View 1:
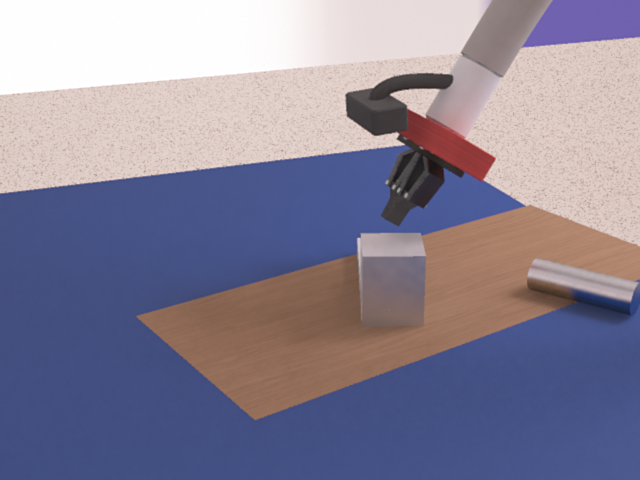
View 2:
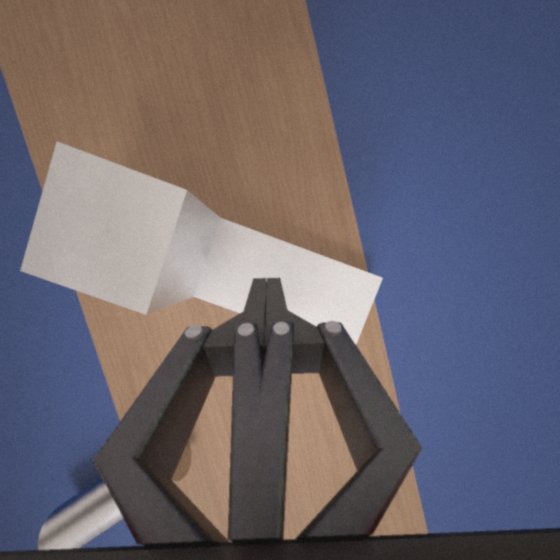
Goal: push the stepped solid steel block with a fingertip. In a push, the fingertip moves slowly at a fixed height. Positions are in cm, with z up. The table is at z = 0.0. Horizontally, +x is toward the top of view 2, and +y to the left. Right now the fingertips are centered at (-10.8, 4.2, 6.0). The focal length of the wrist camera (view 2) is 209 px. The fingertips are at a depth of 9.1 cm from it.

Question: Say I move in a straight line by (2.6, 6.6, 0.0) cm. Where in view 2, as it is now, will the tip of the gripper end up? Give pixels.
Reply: (109, 230)

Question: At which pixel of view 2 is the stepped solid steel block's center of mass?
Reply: (205, 258)

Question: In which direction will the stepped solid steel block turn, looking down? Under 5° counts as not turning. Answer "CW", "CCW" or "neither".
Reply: neither

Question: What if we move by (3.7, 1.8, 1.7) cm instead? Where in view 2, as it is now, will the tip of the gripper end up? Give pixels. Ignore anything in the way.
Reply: (211, 191)

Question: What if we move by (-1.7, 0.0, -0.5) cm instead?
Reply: (268, 328)

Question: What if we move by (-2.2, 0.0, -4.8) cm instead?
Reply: (271, 316)

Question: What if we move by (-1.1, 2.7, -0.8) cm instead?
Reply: (211, 314)
